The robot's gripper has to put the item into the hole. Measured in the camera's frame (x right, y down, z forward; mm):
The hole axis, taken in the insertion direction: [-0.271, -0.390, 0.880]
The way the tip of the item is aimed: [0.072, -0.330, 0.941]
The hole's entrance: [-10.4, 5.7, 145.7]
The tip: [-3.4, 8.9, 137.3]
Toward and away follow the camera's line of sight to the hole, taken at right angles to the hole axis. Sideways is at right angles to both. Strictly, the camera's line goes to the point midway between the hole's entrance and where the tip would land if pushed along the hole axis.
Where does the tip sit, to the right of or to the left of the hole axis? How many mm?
4.2 mm right
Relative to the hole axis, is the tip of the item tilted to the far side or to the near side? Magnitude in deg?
12° to the far side
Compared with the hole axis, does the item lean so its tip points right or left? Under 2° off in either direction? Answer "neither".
right
